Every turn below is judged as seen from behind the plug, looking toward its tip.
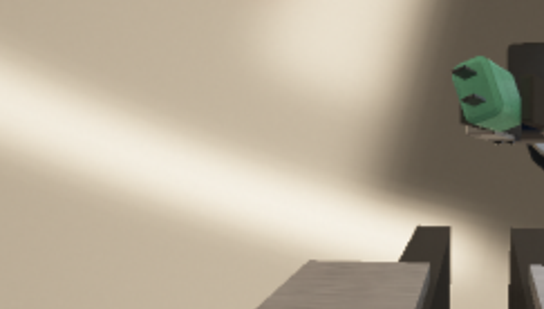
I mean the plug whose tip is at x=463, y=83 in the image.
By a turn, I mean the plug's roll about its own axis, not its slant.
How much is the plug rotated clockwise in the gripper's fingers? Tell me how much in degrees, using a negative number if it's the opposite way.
+20
